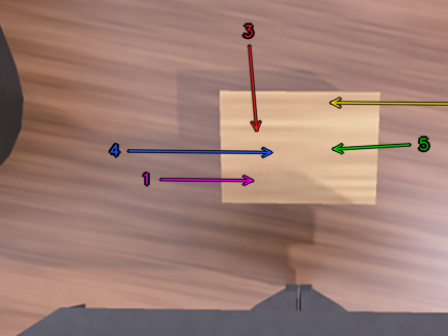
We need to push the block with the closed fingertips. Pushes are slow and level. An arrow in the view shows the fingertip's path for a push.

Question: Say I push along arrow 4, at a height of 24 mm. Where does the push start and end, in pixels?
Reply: From (128, 151) to (271, 152)

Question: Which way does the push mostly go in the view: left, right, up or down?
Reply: right

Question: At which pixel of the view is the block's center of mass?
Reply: (299, 149)

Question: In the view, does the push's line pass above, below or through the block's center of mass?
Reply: Through it

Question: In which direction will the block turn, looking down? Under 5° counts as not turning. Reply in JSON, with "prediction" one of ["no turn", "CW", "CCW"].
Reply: {"prediction": "no turn"}
